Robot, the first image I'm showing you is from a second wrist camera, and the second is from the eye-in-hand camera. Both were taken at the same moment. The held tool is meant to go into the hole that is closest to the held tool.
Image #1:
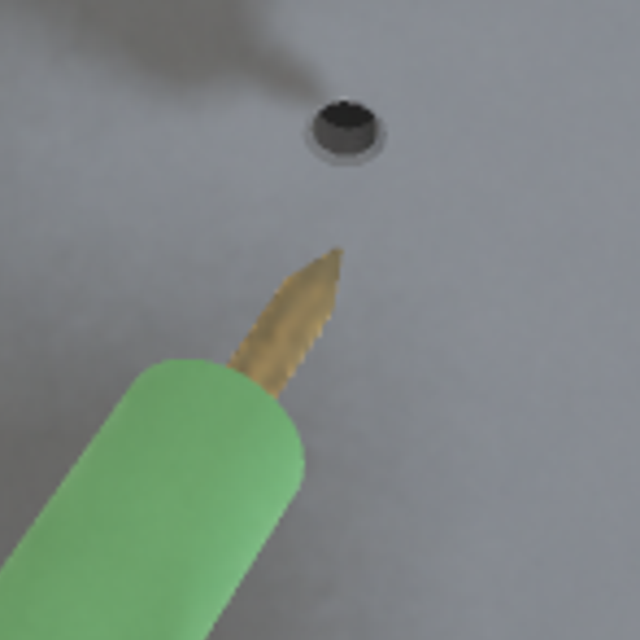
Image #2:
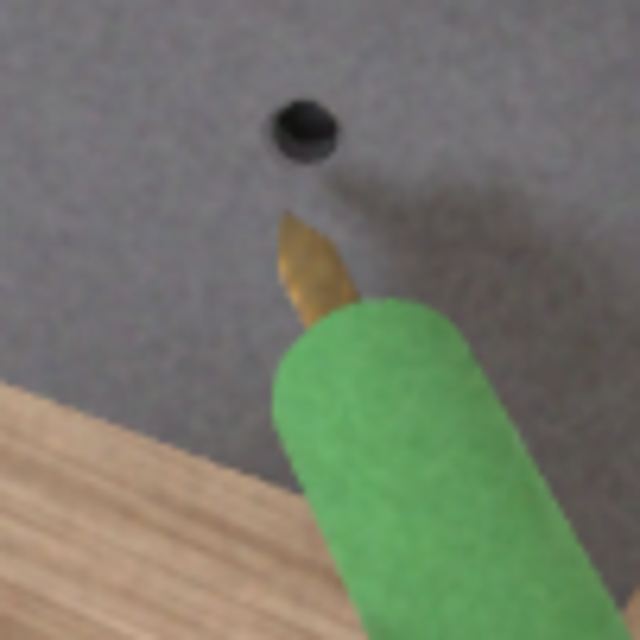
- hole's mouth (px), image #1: x=345, y=133
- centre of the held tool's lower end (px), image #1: x=339, y=250
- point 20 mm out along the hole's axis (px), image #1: x=329, y=372
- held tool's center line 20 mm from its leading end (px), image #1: x=188, y=476
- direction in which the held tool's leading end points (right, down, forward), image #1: [0.32, -0.61, 0.73]
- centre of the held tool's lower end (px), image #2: x=285, y=215
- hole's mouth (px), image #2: x=304, y=136
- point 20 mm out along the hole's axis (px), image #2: x=267, y=312
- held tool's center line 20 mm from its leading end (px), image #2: x=390, y=425
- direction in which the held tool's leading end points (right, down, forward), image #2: [-0.32, -0.60, 0.73]
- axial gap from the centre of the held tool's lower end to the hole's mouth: 10.0 mm
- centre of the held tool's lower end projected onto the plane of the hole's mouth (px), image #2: x=303, y=133
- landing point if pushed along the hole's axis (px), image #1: x=346, y=136
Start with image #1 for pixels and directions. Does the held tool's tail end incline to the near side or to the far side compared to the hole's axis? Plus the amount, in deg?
near side, 2 deg
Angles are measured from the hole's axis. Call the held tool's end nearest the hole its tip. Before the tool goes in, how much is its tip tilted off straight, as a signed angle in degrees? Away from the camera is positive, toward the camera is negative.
+2°
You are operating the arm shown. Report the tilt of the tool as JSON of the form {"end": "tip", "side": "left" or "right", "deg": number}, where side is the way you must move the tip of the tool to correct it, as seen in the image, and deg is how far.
{"end": "tip", "side": "left", "deg": 19}
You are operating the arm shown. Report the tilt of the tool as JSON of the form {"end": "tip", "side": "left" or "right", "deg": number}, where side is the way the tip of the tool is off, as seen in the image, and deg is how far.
{"end": "tip", "side": "right", "deg": 19}
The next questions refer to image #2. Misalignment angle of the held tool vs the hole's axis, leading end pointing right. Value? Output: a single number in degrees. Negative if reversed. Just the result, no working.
-19
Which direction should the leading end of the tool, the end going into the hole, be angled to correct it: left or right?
right
